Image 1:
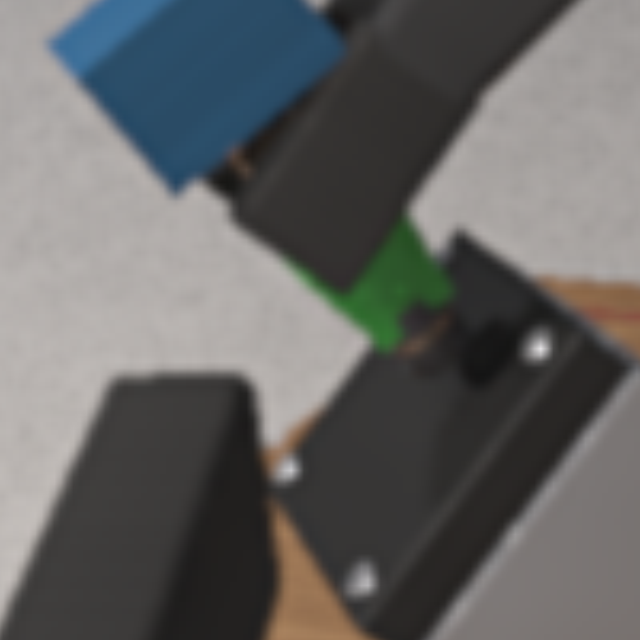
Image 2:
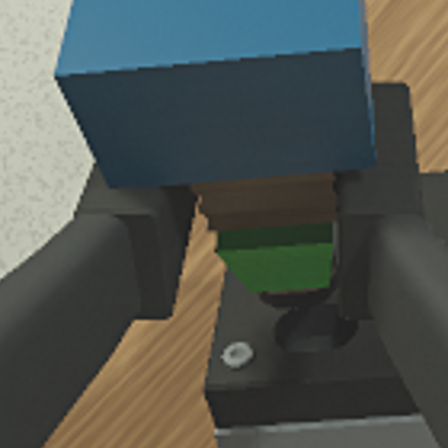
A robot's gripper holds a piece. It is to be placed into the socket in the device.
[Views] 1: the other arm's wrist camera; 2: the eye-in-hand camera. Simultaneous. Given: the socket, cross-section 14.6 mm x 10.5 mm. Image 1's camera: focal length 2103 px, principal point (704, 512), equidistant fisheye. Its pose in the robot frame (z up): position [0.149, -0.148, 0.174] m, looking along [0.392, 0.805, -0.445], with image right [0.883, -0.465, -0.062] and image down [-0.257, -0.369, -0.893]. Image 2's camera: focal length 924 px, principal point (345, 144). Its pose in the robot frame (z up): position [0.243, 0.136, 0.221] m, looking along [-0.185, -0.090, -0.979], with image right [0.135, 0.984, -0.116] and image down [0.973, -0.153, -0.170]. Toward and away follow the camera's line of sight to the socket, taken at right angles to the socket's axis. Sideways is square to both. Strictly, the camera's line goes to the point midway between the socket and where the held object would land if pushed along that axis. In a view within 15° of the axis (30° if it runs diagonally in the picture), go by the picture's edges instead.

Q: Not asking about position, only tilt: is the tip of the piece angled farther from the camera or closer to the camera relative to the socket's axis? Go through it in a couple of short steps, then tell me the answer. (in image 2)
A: If it were straight, the piece would be seen about 47° from end-on
It's seen about 33° from end-on
Its rear end leans 47 - 33 = 14° closer to the camera, so its tip points farther from the camera
Final answer: Farther
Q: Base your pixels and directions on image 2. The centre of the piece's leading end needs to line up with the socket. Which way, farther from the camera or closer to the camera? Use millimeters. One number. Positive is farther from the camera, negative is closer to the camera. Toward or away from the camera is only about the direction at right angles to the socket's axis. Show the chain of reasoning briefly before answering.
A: Image 2: tip at (297, 282), socket at (315, 327)
Image 1: tip at (438, 349), socket at (487, 352)
Let g be the gap along the axis, d the offset away from image 2's camera, and s the offset to the right in image 2
s ≈ -1.3 mm
In image 2 it looks 7.9 mm out along the axis: 0.7 g + 0.72 d = 7.9
In image 1 it looks 3.6 mm across the axis (down is positive): 0.99 d + 0.15 s = 3.6
Solving: g = 7.3 mm, d = 3.8 mm
Final answer: -3.8
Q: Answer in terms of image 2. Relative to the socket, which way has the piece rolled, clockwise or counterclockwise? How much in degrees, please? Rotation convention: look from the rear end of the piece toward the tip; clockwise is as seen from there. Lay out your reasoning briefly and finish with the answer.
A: Across its tip, its midline runs from (257, 285) to (337, 279)
Matched to the socket, that would run from (257, 284) to (337, 279)
So it's rolled about 1° counterclockwise
Final answer: 1° counterclockwise
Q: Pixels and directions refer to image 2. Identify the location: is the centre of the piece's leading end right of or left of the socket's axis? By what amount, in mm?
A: 1.3 mm left
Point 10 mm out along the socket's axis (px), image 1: (435, 316)
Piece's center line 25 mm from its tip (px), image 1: (331, 219)
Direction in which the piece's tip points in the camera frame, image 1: [0.53, 0.67, 0.53]
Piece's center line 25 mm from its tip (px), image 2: (273, 191)
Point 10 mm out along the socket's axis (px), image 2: (305, 285)
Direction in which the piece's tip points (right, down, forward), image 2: [0.10, 0.64, 0.76]
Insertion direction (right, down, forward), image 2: [0.14, 0.81, 0.58]
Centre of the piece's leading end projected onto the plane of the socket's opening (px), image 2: (304, 313)
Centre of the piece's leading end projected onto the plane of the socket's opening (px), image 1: (478, 377)
